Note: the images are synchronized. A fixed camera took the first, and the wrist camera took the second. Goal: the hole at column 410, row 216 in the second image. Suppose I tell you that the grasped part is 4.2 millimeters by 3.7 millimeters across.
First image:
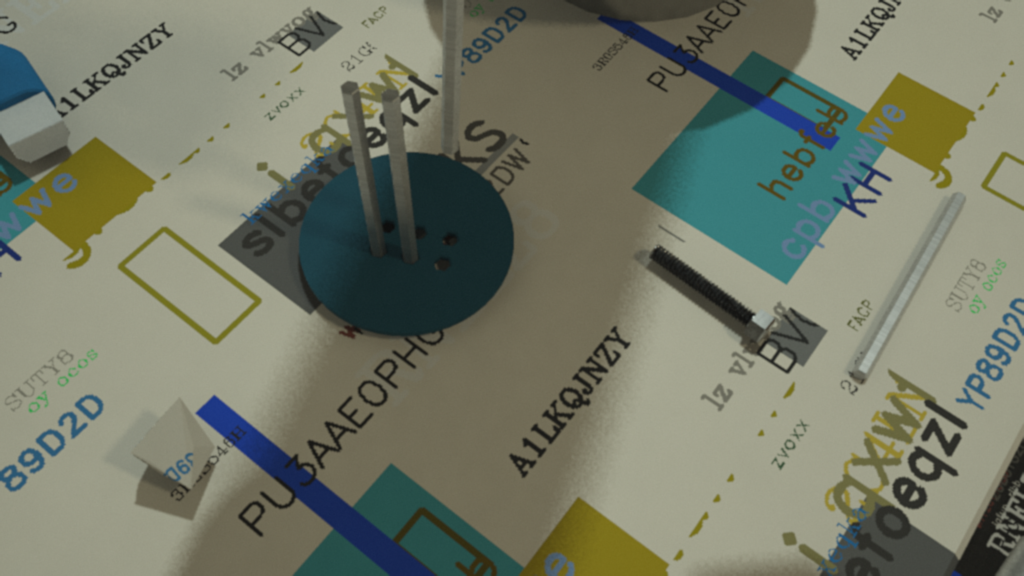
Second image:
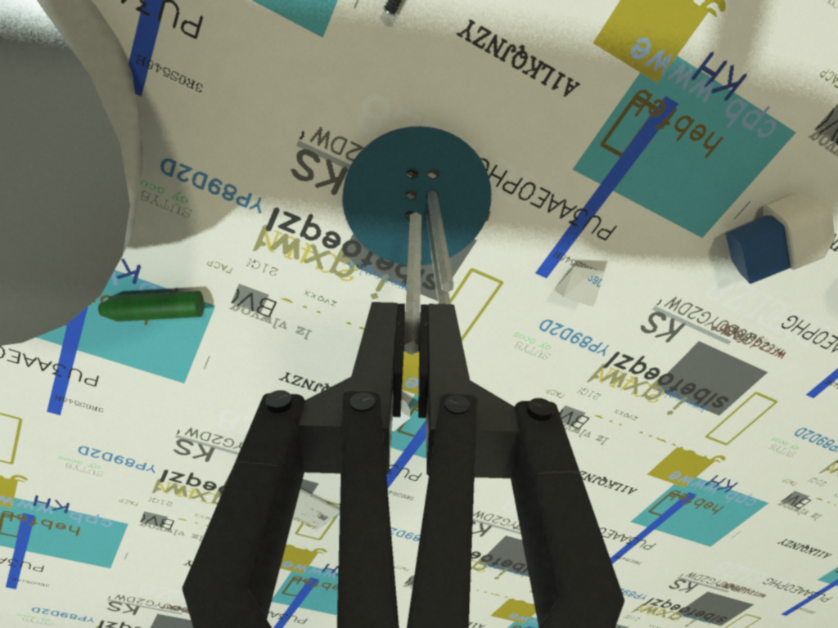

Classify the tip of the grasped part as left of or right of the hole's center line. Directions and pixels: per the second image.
right

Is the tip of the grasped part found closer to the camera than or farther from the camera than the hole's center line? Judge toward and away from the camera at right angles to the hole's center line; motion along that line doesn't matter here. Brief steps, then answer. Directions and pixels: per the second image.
The second image: tip at (415, 217), hole at (410, 216)
The first image: tip at (449, 149), hole at (387, 225)
Let g be the gap along the axis, d the offset away from the second image's camera, and s the offset to the right in the second image
s ≈ 1.8 mm
In the second image it looks 0.7 mm out along the axis: 0.45 g + 0.89 d - 0.01 s = 0.7
In the first image it looks 17.4 mm across the axis (right is positive): -0.96 d - 0.28 s = 17.4
Solving: g = 38.5 mm, d = -18.7 mm
Answer: closer

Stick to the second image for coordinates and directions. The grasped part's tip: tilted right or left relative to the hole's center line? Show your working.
Tip at (415, 217)
50 mm back along its center line: (413, 300)
If it were straight, that would be at (425, 306)
The difference has a component of 11.5 px left
At about 3.9 px/mm, that's 11.5 / 3.9 = 2.9 mm
Its back end leans asin(2.9 / 50) = 3° that way, so its tip points right
Answer: right

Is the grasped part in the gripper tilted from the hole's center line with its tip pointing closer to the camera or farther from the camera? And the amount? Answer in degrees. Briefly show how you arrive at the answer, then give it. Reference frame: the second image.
Tip at (415, 217)
50 mm back along its center line: (413, 300)
If it were straight, that would be at (425, 306)
The difference has a component of 6.3 px closer to the camera
At about 3.19 px/mm, that's 6.3 / 3.19 = 2.0 mm
Its back end leans asin(2.0 / 50) = 2° that way, so its tip points farther from the camera
Answer: 2° farther
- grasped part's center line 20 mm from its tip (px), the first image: (451, 88)
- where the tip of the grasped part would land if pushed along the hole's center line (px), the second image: (410, 171)
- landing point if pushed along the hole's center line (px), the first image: (453, 236)
